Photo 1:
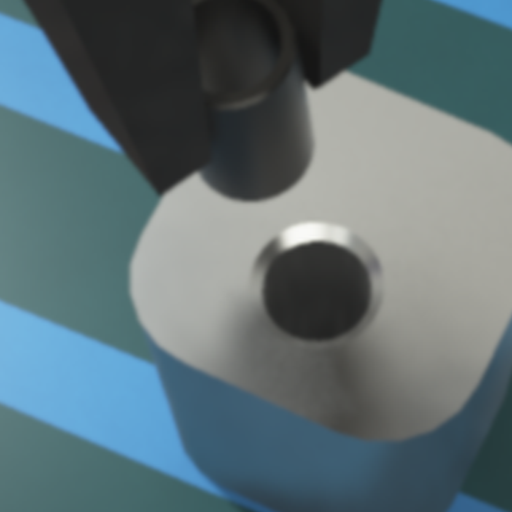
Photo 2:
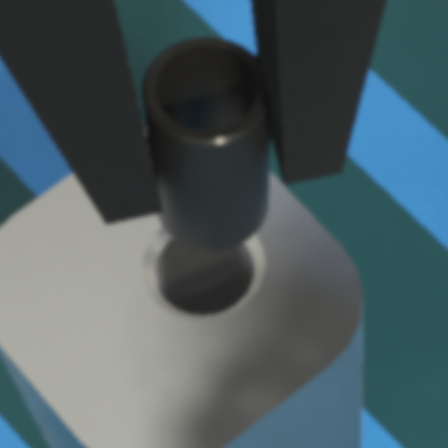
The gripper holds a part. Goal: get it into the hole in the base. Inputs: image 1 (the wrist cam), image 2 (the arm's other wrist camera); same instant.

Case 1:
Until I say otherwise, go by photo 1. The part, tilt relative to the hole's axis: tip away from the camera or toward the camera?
away
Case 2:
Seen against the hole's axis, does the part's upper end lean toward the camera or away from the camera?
toward
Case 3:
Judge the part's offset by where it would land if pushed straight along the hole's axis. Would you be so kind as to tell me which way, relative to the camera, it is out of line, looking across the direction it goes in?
Away from the camera
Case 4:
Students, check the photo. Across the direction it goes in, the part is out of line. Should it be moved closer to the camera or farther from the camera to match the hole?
Closer
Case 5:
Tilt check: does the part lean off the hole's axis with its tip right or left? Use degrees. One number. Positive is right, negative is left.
+3
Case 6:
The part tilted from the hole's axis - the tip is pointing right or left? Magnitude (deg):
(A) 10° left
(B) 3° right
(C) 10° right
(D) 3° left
B
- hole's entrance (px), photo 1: (316, 285)
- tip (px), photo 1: (252, 144)
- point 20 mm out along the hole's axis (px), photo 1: (309, 169)
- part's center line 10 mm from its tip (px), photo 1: (235, 76)
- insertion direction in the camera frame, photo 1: [0.02, 0.28, 0.96]
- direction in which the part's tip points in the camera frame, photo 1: [0.07, 0.23, 0.97]
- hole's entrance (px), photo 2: (203, 265)
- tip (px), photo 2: (212, 200)
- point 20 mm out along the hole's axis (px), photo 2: (178, 140)
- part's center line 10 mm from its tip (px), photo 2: (208, 124)
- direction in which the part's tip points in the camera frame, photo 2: [-0.03, 0.33, 0.94]
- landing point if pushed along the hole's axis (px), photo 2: (230, 308)
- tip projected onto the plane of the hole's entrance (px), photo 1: (266, 252)
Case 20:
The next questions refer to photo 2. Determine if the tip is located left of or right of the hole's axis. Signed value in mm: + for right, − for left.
+1.7
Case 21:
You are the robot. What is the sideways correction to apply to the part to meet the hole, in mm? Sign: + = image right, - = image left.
-1.7 mm
